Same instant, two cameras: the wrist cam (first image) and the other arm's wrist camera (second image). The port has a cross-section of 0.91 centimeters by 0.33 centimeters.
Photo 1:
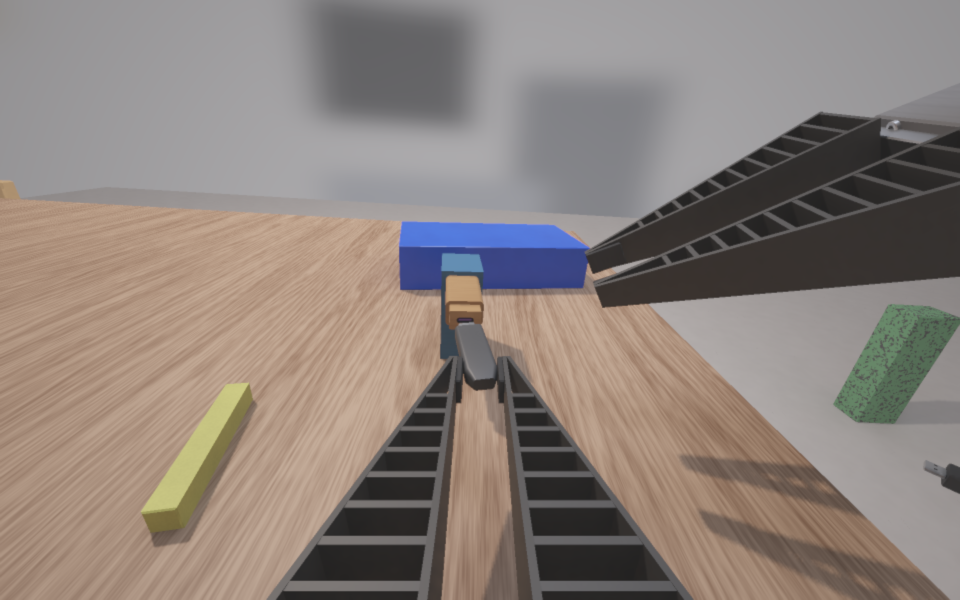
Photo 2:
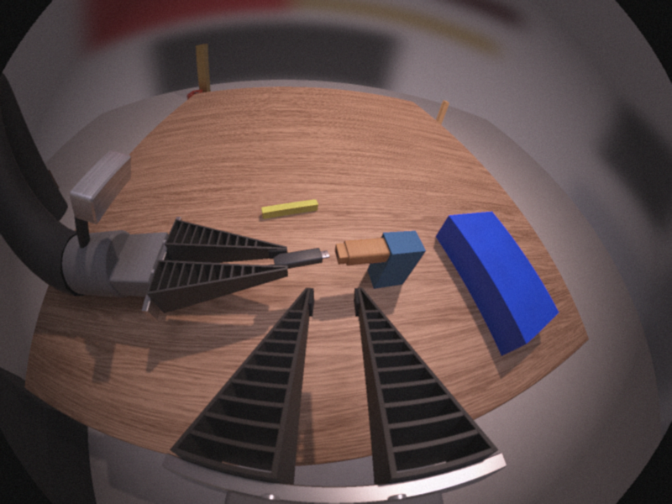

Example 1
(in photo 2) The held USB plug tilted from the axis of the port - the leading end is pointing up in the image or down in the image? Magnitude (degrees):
4 deg up

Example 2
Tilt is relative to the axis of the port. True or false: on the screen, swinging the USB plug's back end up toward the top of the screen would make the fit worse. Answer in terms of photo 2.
False

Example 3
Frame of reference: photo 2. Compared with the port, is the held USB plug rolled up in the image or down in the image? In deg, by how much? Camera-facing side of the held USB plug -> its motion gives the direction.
3 deg up

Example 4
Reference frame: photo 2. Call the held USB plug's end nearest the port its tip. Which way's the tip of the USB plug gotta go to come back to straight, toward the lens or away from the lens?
Toward

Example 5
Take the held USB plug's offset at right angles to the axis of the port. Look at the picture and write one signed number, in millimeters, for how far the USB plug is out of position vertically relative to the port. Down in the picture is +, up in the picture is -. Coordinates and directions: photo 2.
-0.8 mm

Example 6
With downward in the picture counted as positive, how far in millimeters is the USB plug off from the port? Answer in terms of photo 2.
-0.8 mm

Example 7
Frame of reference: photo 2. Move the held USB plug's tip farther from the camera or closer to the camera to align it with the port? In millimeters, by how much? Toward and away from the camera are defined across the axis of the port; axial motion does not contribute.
1.5 mm farther

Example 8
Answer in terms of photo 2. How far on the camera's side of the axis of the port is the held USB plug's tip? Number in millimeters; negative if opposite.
1.5
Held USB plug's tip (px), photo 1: (466, 324)
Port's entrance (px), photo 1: (465, 320)
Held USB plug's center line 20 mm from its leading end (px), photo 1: (472, 346)
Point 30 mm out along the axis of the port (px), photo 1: (468, 351)
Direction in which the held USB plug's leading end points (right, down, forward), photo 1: [-0.17, -0.41, 0.90]
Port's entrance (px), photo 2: (337, 254)
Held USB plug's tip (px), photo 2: (328, 253)
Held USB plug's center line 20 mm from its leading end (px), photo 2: (306, 257)
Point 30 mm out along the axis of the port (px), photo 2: (303, 257)
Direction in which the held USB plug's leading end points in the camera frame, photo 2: [0.95, -0.16, 0.28]
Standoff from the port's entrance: 8.2 mm
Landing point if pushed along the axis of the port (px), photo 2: (337, 253)
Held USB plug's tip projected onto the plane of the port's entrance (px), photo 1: (465, 317)

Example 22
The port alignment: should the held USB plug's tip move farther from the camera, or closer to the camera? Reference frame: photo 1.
Farther
